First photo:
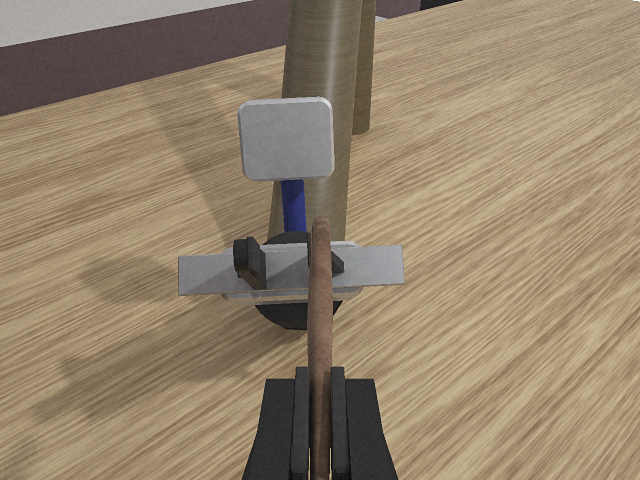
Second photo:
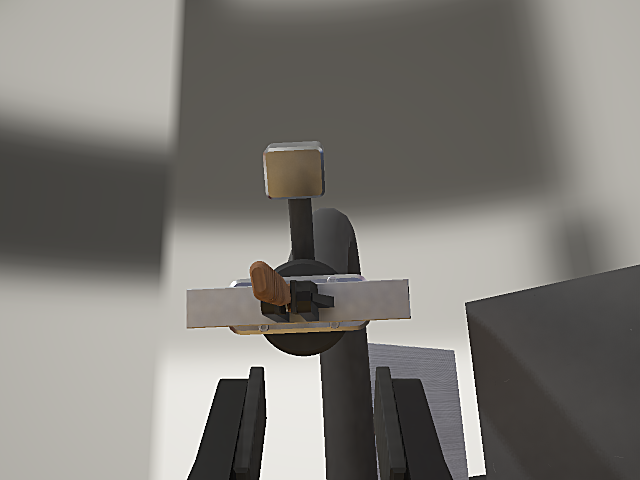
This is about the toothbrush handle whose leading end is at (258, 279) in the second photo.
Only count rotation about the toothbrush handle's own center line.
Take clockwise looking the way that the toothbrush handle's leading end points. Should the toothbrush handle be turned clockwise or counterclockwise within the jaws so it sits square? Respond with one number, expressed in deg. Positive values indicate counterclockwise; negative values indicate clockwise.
8.6
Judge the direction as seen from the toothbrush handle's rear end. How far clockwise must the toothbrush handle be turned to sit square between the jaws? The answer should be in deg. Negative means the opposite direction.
-8.6
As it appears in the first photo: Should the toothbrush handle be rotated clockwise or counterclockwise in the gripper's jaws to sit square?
counterclockwise
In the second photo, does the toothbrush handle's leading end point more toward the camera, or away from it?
toward
